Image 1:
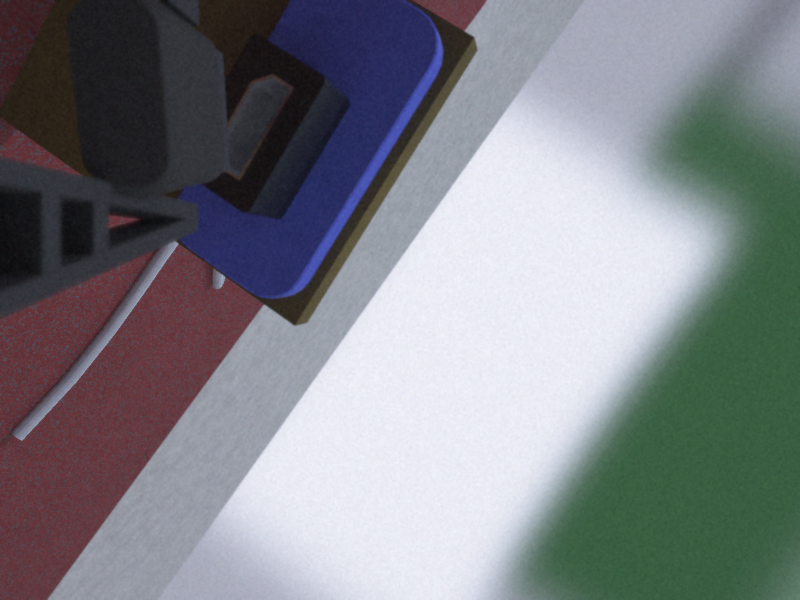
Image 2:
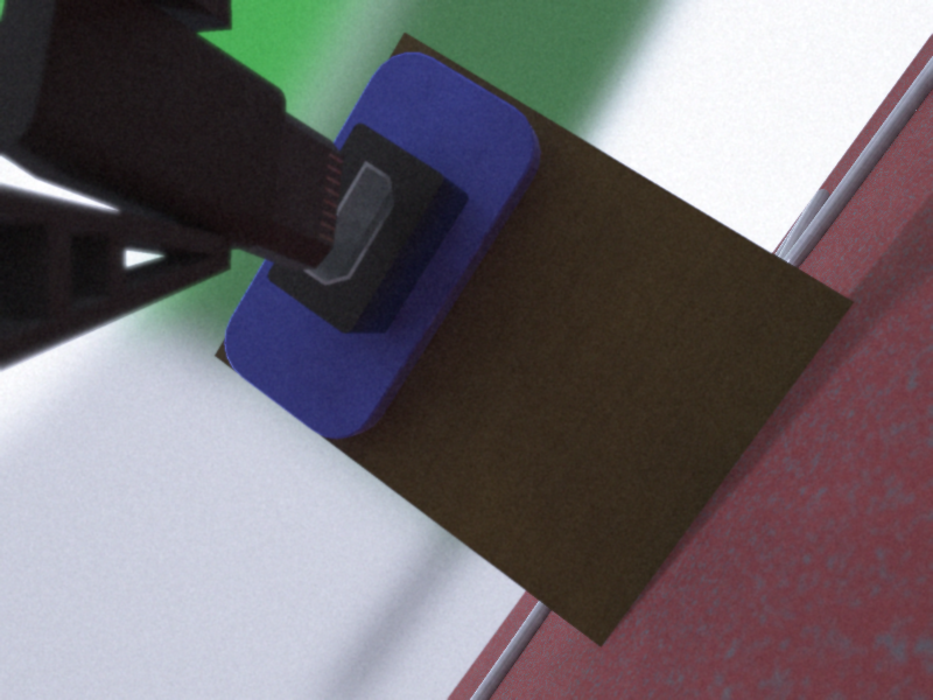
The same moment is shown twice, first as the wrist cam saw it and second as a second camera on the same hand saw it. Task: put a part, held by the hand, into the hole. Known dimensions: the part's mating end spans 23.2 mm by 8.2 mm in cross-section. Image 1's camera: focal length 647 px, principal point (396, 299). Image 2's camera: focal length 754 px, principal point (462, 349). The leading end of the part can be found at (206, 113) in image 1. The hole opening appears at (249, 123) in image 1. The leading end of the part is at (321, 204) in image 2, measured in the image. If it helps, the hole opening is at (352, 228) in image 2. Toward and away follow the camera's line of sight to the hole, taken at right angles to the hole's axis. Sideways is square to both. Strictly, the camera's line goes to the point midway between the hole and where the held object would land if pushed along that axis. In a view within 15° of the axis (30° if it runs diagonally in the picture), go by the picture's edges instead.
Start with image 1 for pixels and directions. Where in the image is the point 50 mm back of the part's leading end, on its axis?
(125, 96)
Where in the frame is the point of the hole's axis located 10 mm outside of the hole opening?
(230, 113)
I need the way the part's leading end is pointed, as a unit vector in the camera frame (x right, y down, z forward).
[-0.07, -0.23, 0.97]
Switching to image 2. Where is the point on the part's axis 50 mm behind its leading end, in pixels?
(40, 60)
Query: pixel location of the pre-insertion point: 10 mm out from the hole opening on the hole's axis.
(331, 221)
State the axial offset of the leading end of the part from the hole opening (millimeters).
17.6 mm
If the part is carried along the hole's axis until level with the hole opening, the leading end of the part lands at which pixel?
(359, 219)
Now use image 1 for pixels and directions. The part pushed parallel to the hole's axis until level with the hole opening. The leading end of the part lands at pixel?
(244, 131)
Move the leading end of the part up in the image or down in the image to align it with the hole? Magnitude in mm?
Up, 2.2 mm
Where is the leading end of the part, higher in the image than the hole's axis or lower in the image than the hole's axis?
Lower
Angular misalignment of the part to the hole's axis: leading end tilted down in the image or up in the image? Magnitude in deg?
Up, 3°
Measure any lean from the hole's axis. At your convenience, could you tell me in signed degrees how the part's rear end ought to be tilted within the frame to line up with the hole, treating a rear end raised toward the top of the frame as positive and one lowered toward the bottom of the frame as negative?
+3°
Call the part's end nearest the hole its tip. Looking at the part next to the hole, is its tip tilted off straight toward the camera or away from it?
Its tip is tilted off away from the camera.
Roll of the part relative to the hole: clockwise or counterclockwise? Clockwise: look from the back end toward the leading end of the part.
Counterclockwise
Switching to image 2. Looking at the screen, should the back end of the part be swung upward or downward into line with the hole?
downward
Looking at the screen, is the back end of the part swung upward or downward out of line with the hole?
upward
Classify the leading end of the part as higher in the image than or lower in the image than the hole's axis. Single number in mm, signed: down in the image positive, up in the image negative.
-2.1
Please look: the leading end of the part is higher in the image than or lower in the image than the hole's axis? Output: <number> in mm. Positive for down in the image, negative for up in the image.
-2.1
